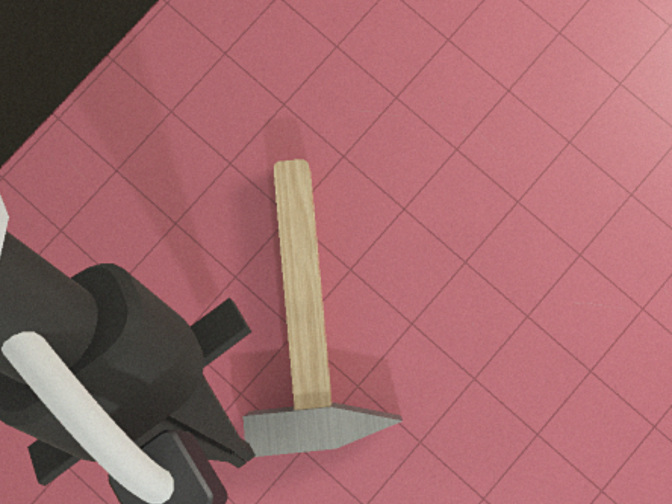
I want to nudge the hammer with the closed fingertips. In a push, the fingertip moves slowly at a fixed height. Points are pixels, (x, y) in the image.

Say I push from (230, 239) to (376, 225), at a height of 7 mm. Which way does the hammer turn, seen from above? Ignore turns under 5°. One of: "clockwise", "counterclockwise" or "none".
clockwise
